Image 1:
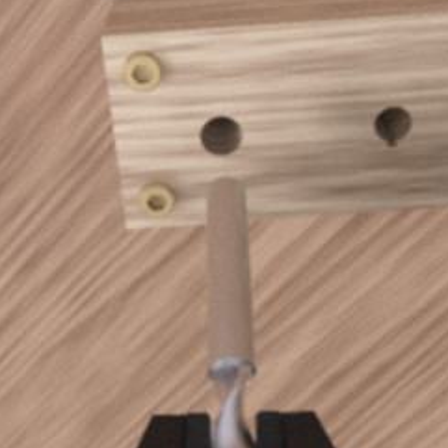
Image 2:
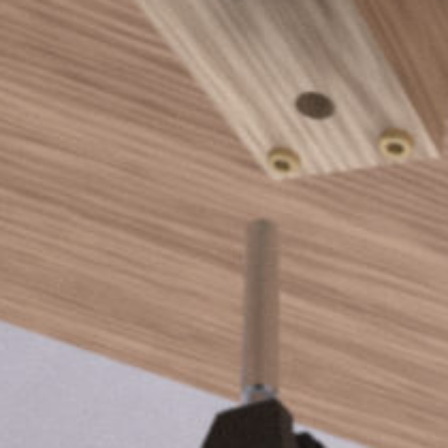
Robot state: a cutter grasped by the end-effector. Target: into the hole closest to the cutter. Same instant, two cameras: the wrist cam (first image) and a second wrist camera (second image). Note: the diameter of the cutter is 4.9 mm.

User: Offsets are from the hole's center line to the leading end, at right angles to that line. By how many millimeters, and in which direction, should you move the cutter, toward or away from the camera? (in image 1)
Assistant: 3.3 mm away from the camera
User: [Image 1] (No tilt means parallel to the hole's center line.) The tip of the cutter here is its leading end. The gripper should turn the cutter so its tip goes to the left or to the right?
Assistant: So the tip goes to the left.
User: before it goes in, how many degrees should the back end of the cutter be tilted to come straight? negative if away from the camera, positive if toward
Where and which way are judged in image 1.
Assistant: +14°
